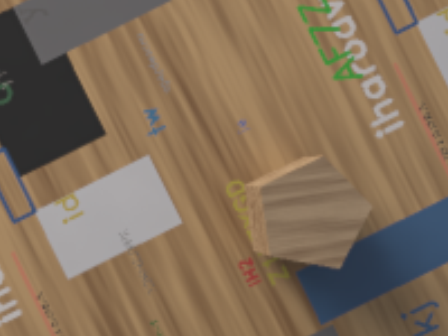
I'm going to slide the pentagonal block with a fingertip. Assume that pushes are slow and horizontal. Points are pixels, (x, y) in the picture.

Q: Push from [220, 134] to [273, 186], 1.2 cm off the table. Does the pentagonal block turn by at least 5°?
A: No
